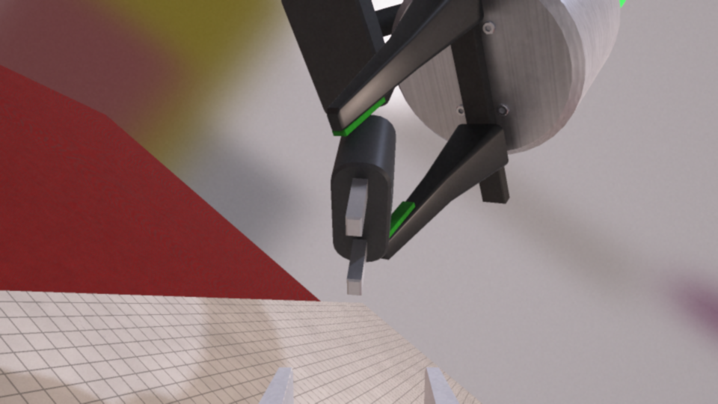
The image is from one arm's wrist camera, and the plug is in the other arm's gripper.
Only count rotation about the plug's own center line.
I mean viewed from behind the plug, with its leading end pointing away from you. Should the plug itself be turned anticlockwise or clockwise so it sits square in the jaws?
Clockwise

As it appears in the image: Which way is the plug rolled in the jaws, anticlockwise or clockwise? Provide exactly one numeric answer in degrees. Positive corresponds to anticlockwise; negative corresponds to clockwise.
-17.3
